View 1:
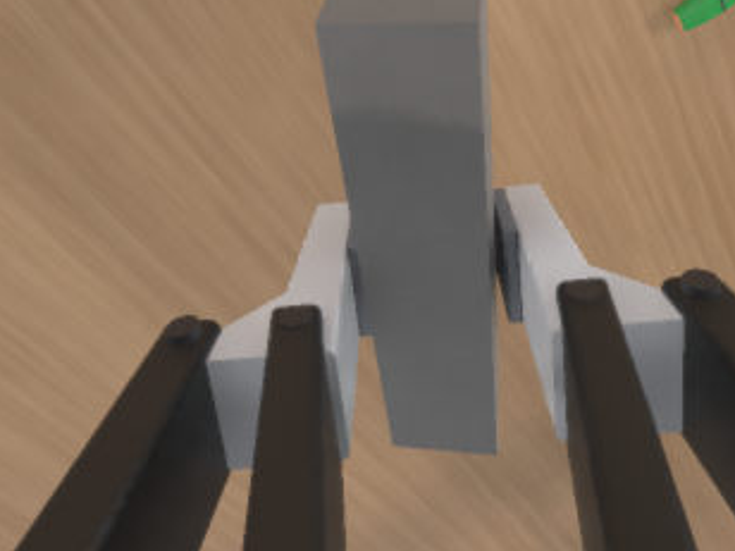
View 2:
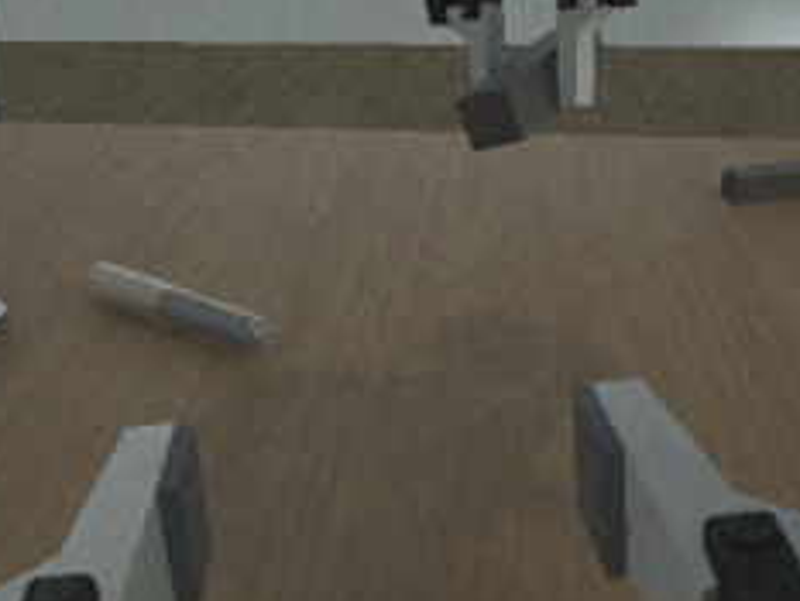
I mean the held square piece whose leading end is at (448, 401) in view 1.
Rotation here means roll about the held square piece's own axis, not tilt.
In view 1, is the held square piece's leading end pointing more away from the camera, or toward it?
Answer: Away

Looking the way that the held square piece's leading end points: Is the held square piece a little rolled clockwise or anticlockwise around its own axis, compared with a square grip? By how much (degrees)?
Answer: 9.9 degrees clockwise

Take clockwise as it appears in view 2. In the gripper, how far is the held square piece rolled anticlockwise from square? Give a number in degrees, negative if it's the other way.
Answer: 9.9

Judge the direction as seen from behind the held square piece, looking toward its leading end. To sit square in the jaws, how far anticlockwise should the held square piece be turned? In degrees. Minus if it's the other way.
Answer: 9.9
